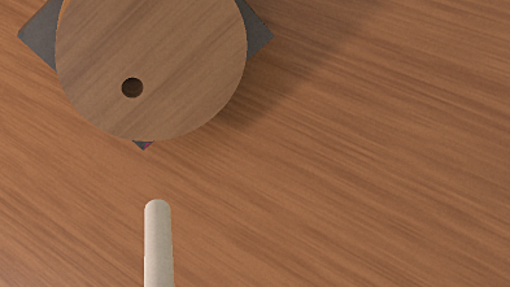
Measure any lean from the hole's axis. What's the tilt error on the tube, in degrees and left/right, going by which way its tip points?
4° right
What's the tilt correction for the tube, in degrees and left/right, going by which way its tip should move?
4° left
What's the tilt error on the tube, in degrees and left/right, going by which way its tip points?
4° right
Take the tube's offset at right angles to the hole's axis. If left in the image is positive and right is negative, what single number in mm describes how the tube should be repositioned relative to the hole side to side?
+2 mm
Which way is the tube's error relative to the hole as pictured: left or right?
Right
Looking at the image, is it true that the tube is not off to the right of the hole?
No
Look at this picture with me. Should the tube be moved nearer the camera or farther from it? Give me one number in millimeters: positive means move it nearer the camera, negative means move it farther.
+14 mm
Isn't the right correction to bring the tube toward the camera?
Yes
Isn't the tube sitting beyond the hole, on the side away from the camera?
Yes
